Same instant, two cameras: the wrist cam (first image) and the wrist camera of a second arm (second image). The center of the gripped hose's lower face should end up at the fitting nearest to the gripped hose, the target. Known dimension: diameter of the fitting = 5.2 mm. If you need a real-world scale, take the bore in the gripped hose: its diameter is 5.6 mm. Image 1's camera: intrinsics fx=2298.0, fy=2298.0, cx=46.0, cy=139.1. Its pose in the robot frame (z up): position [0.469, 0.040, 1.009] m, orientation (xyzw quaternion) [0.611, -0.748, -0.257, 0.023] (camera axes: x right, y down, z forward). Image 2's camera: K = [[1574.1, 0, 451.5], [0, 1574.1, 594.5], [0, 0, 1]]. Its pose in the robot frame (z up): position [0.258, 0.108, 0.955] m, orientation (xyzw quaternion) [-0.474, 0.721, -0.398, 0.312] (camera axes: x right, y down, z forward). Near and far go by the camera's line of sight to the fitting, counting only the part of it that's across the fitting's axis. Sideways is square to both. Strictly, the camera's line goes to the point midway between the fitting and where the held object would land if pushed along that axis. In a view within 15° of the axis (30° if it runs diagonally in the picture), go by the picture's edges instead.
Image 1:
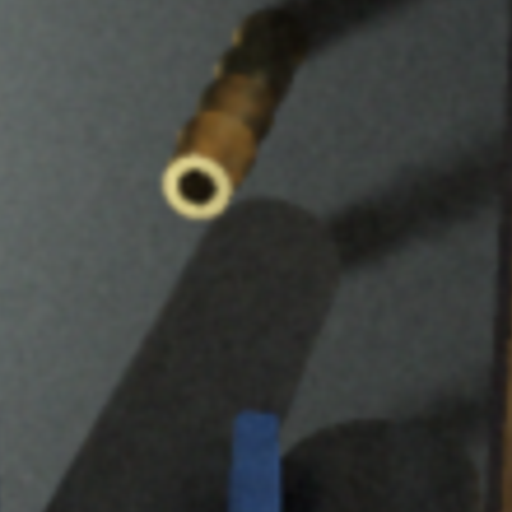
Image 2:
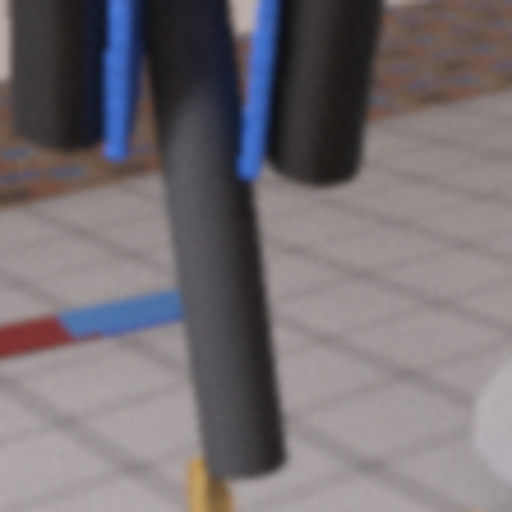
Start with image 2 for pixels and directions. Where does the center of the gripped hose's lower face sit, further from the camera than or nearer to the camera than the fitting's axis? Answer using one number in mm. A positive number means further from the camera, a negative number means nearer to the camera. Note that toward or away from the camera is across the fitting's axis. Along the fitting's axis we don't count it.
-4.5
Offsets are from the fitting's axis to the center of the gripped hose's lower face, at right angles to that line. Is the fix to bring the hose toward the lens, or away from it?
Away from the lens, 4.5 mm.
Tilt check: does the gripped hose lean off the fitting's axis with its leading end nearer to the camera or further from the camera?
nearer
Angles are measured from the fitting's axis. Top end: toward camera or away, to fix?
toward
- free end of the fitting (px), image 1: (197,187)
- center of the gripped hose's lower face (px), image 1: (269,263)
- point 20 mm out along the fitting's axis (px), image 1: (113,348)
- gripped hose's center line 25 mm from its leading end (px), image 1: (178,449)
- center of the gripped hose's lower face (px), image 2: (247,467)
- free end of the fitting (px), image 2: (204,463)
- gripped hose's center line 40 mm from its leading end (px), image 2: (193,74)
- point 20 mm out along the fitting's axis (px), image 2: (175,285)
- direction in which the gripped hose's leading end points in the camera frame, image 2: [0.07, 0.91, 0.41]
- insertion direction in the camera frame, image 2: [0.07, 0.87, 0.49]
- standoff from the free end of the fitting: 0.8 mm
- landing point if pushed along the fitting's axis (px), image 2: (248,474)
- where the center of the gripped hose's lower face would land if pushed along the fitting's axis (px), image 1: (272,257)
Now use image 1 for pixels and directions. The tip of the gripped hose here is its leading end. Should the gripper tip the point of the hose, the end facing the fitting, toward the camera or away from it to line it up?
Toward the camera
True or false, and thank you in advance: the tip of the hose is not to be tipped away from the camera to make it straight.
True
